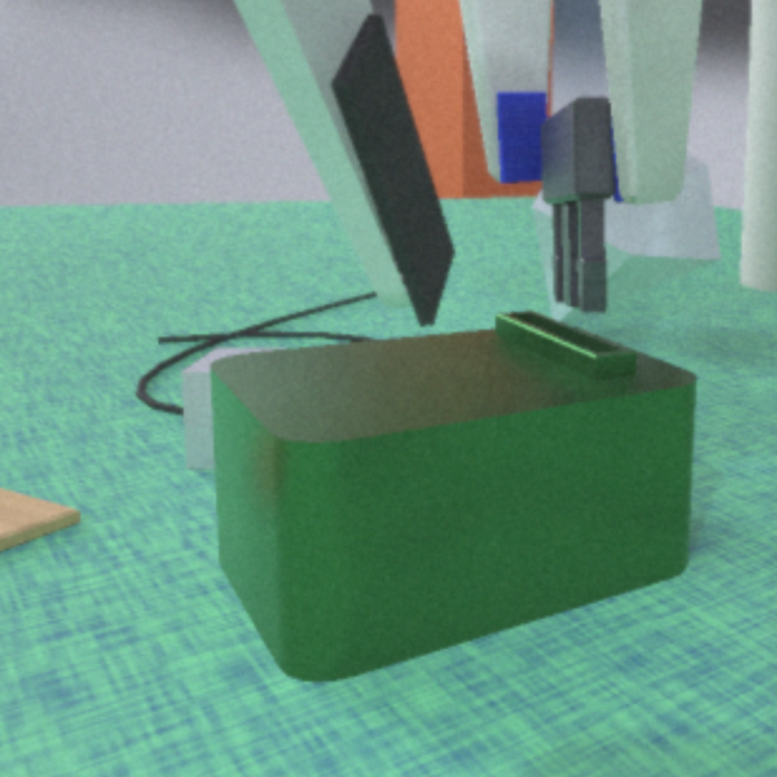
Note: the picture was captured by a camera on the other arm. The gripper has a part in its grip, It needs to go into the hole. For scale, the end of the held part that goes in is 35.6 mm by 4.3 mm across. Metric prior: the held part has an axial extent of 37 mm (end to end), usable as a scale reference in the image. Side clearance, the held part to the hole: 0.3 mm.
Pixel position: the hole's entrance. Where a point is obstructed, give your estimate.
[561, 330]
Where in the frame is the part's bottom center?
[578, 306]
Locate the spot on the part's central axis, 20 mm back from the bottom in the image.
[576, 201]
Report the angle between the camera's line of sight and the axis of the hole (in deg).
77 degrees
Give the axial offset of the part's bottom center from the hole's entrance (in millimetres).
4 mm
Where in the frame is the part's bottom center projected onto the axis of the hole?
[561, 308]
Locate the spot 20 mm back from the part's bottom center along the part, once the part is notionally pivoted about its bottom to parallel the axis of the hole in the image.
[580, 202]
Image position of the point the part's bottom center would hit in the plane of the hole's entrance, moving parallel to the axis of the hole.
[577, 329]
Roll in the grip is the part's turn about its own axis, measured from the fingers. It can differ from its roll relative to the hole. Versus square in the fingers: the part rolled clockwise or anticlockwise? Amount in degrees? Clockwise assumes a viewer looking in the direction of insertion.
clockwise, 23 degrees
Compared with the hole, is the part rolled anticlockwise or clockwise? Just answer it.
clockwise
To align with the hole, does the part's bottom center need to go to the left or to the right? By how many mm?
left, 3 mm
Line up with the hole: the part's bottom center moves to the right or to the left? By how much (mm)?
left, 3 mm
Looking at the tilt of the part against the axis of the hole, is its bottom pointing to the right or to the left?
right
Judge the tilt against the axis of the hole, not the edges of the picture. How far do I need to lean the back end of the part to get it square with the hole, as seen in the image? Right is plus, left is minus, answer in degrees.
2°
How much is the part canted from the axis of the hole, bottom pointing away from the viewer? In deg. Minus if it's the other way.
-7
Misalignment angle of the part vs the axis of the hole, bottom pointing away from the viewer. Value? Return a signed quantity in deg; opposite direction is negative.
-7
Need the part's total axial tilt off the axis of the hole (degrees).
7 degrees
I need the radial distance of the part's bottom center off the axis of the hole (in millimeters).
4 mm
